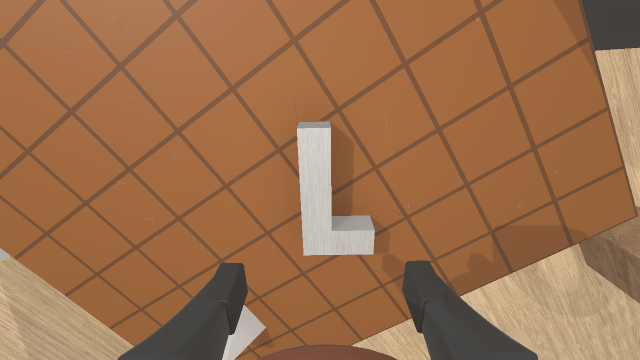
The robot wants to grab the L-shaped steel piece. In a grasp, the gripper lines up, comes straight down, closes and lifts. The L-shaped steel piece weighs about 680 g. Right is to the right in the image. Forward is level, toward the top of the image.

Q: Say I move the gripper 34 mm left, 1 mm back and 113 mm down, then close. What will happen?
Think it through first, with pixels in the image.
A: Open fingertips: (240, 180) and (323, 178)
Their height above the table: 10 mm
Way in: a finger hits the L-shaped steel piece at (331, 194).
Answer: A finger hits the L-shaped steel piece on the way in.

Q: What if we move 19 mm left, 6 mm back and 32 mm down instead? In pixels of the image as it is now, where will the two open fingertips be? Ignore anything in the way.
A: (227, 246) and (350, 244)

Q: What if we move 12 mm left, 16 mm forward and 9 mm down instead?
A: (219, 234) and (373, 232)
